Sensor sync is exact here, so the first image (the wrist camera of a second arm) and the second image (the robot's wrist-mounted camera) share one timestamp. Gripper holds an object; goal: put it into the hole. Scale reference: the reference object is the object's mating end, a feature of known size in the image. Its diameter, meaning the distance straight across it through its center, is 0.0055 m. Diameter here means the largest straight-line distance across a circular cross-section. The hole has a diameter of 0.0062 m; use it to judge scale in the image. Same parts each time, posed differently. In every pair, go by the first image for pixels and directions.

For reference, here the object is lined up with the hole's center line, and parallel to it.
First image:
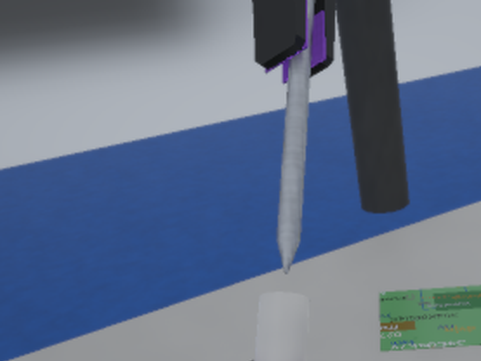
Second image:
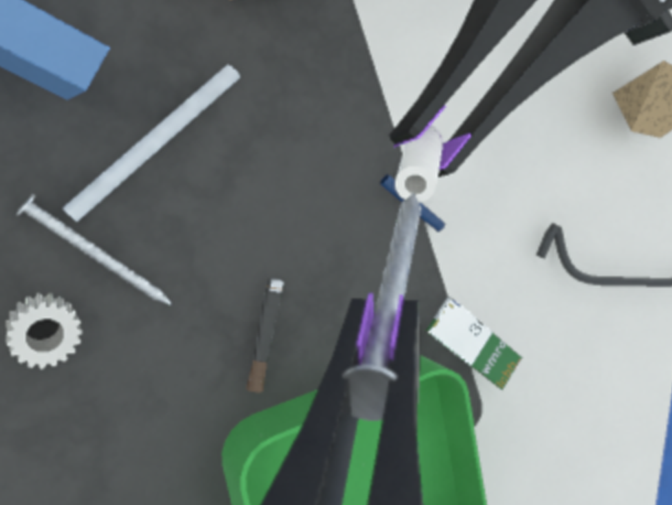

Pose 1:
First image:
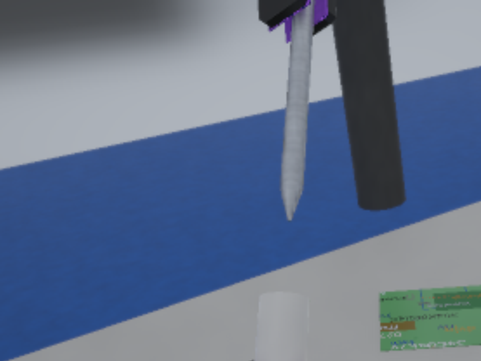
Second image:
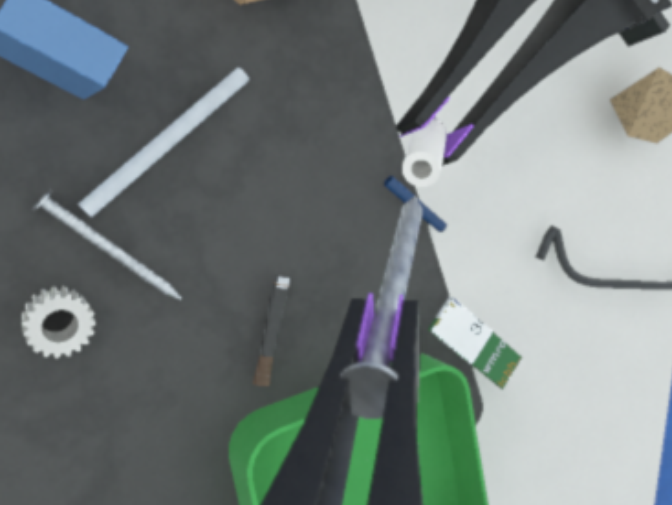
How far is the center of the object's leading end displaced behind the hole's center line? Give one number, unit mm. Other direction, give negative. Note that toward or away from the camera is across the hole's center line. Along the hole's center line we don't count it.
0.1

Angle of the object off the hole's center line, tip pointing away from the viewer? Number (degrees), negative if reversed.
0
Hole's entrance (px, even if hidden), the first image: (284, 298)
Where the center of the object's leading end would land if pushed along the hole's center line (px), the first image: (284, 298)
